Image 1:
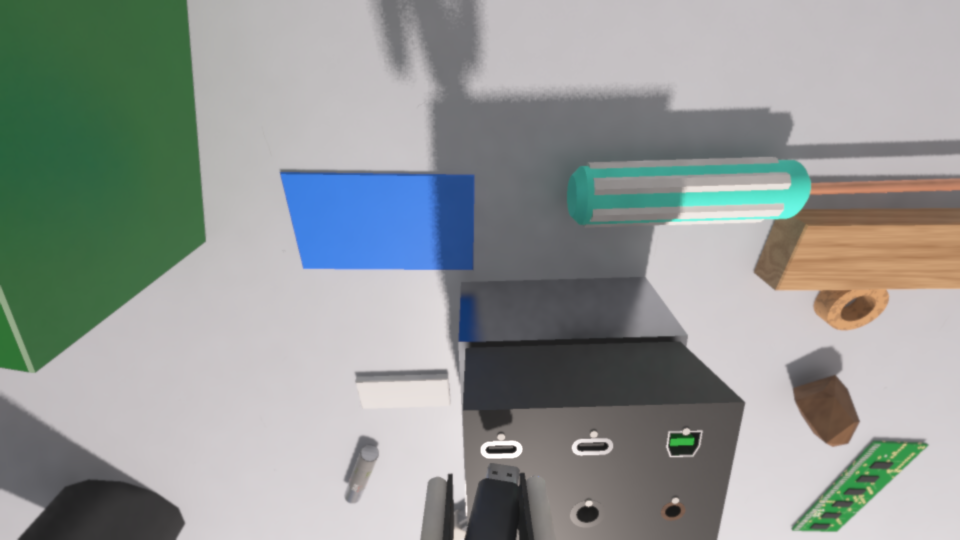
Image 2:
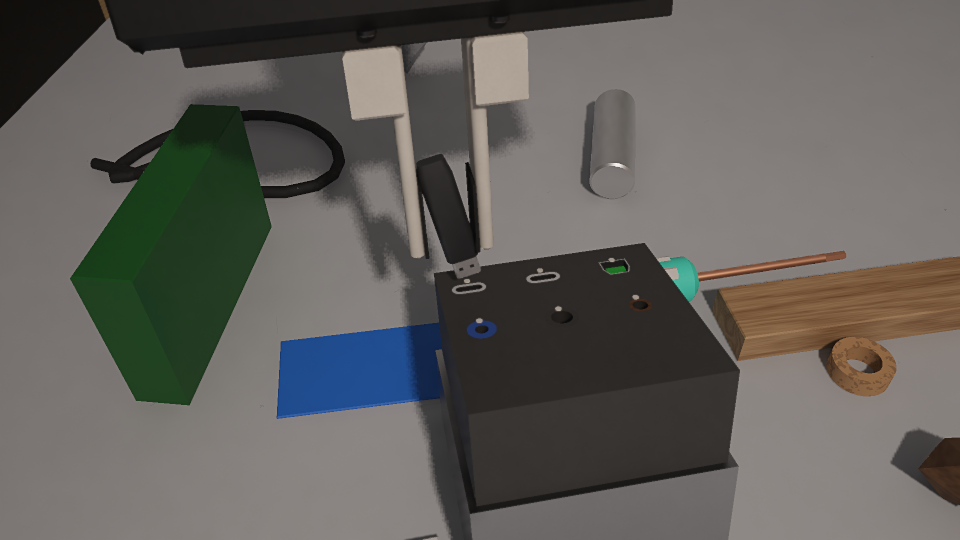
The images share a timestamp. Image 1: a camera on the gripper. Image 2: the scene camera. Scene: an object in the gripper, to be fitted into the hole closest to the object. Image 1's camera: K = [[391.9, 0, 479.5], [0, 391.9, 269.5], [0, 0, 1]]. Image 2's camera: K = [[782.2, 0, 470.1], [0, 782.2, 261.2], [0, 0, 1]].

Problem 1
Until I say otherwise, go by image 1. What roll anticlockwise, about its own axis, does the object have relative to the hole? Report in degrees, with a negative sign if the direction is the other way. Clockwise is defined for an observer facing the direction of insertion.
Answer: -1
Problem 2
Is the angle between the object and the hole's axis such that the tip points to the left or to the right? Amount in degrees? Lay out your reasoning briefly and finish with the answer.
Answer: Tip at [503, 467]
10 mm back along its center line: [497, 500]
If it were straight, that would be at [507, 501]
The difference has a component of 9.0 px to the left
At about 4.26 px/mm, that's 9.0 / 4.26 = 2.1 mm
Its back end leans asin(2.1 / 10) = 12° that way, so its tip points to the right
=> Right, 12°
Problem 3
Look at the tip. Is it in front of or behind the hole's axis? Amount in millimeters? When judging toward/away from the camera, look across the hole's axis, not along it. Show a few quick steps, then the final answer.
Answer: Image 1: tip at [503, 467], hole at [501, 449]
Image 2: tip at [469, 274], hole at [469, 288]
Let g be the gap along the axis, d the offset away from image 1's camera, and s the offset to the right in image 1
s ≈ 0.2 mm
In image 1 it looks 4.4 mm out along the axis: 0.67 g + 0.74 d = 4.4
In image 2 it looks 4.6 mm out along the axis: 0.84 g - 0.53 d + 0.1 s = 4.6
Solving: g = 5.9 mm, d = 0.6 mm
=> Behind, 0.6 mm
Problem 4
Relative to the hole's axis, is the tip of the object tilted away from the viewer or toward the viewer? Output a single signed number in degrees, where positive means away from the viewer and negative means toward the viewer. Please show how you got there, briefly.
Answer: Tip at [503, 467]
10 mm back along its center line: [497, 500]
If it were straight, that would be at [507, 501]
The difference has a component of 0.9 px toward the viewer
At about 3.32 px/mm, that's 0.9 / 3.32 = 0.3 mm
Its back end leans asin(0.3 / 10) = 2° that way, so its tip points away from the viewer
=> +2
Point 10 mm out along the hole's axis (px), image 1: [503, 479]
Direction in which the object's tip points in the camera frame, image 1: [0.20, -0.28, 0.94]
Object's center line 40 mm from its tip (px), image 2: [431, 165]
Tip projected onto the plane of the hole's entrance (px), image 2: [470, 289]
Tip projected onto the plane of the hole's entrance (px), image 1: [502, 451]
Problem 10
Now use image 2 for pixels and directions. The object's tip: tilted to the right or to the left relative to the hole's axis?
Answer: Right
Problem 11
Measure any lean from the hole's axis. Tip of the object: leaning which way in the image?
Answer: Right
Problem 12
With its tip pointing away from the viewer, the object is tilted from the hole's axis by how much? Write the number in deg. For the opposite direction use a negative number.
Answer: +1
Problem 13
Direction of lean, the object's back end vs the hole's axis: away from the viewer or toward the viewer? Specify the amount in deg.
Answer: Toward, 1°
